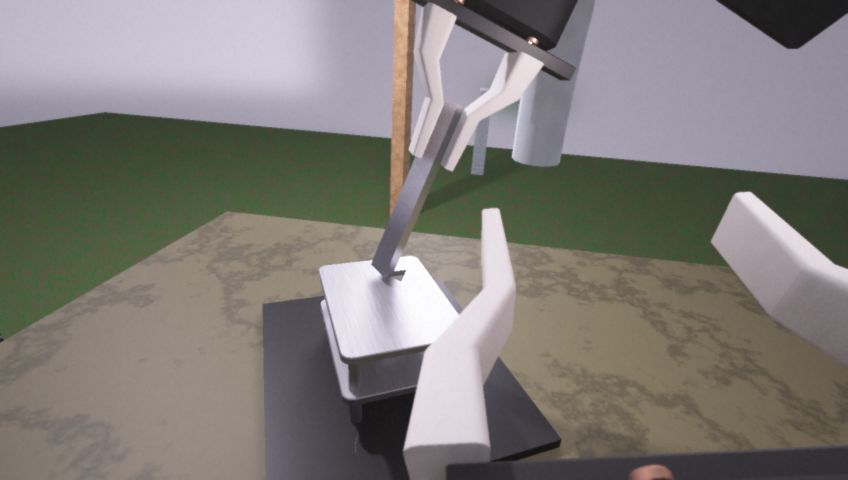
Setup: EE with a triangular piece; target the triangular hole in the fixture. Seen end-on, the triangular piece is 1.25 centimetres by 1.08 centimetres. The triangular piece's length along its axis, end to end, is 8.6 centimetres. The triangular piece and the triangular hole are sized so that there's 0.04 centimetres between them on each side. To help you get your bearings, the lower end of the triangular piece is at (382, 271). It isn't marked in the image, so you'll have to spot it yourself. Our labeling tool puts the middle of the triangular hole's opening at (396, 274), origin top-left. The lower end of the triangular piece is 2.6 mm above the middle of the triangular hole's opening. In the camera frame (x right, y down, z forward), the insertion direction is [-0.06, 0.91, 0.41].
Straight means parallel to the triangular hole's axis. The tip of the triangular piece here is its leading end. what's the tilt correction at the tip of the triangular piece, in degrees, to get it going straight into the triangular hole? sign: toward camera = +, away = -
-5°
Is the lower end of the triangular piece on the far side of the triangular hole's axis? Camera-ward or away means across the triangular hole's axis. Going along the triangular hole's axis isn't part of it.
No
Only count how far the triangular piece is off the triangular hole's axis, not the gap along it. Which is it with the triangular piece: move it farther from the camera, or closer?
Move it farther from the camera, 1.7 mm.
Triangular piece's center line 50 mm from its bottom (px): (422, 178)
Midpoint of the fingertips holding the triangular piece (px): (430, 160)
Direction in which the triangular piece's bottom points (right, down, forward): [-0.40, 0.87, 0.28]
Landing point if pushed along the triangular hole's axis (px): (382, 275)
